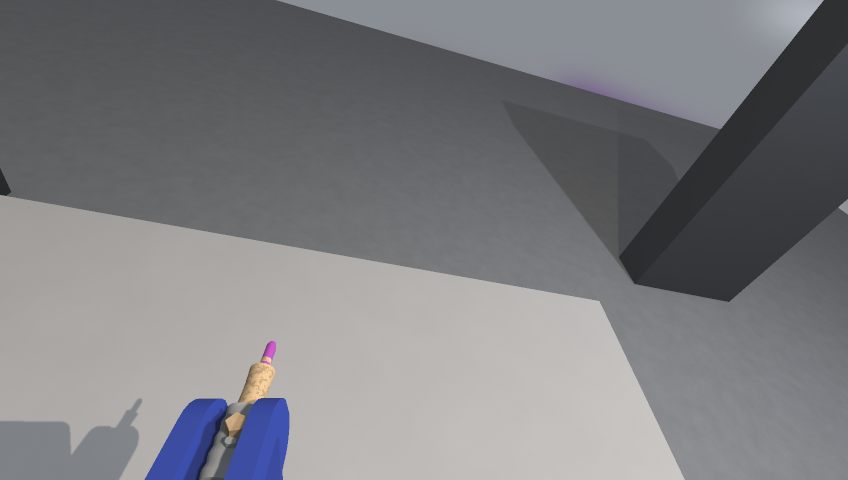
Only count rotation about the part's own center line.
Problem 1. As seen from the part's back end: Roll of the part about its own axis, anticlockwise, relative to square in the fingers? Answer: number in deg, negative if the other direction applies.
-12.9
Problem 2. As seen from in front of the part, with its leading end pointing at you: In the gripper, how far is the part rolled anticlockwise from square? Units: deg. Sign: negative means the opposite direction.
12.9
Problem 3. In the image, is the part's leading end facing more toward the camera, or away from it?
away
